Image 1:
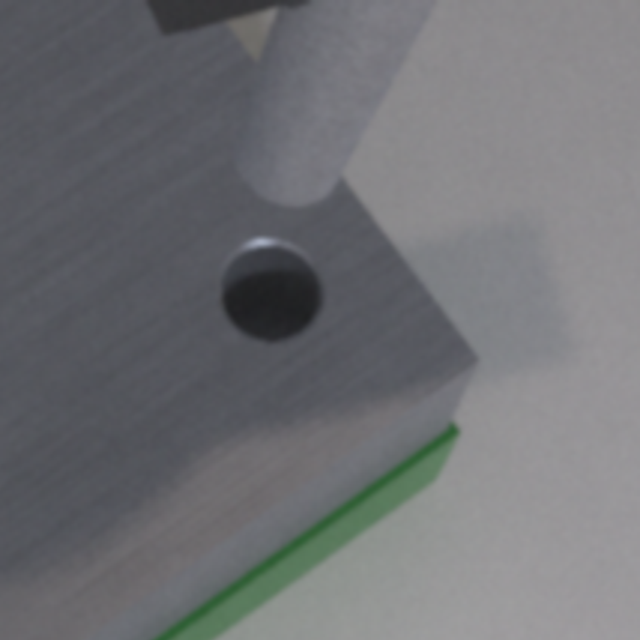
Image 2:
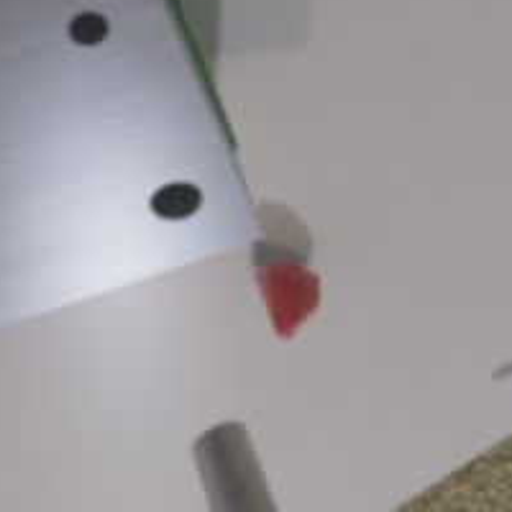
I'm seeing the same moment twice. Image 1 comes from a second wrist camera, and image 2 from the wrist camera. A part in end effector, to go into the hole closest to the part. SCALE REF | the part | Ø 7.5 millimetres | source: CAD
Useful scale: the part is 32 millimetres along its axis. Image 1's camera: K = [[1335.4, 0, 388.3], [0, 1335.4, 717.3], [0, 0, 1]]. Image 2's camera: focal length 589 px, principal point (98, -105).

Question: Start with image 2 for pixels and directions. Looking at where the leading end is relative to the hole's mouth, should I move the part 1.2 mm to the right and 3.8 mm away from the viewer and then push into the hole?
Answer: Not yet. That move goes the wrong way. Tilt the part's tail end 10° to the left and 5° toward the viewer, pivoting on its leading end. Move the part 1.2 mm to the right and 3.8 mm toward the viewer. Then push it straight in.
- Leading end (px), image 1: (287, 151)
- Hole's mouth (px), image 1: (270, 290)
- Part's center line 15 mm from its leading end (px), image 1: (348, 18)
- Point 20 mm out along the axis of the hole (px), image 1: (275, 181)
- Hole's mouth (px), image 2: (176, 201)
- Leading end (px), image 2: (218, 438)
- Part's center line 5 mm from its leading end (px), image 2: (236, 488)
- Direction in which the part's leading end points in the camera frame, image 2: [-0.25, -0.42, 0.87]
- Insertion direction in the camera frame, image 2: [-0.07, -0.39, 0.92]
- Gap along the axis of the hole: 31.7 mm
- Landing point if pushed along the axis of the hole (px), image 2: (173, 217)
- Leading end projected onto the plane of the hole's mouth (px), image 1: (277, 333)

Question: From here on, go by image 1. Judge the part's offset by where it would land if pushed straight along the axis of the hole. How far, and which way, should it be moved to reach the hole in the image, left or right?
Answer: 0.8 mm left
